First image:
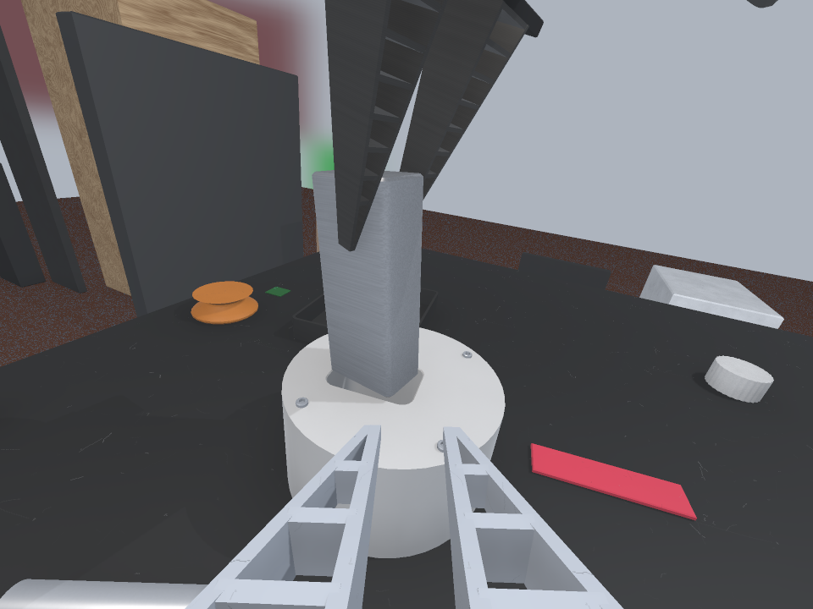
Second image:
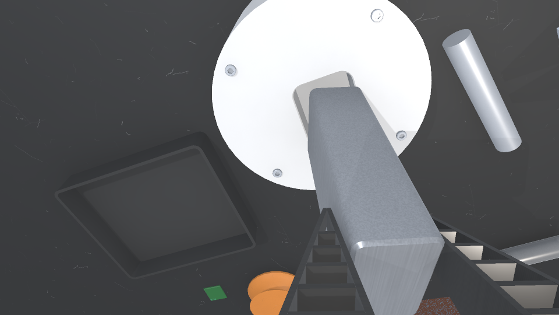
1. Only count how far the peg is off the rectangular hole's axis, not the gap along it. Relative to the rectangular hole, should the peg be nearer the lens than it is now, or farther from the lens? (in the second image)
Nearer
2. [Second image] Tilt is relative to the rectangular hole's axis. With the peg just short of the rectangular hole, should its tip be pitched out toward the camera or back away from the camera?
Back away from the camera
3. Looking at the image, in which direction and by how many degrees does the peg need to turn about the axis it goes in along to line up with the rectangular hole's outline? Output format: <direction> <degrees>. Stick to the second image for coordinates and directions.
counterclockwise 19
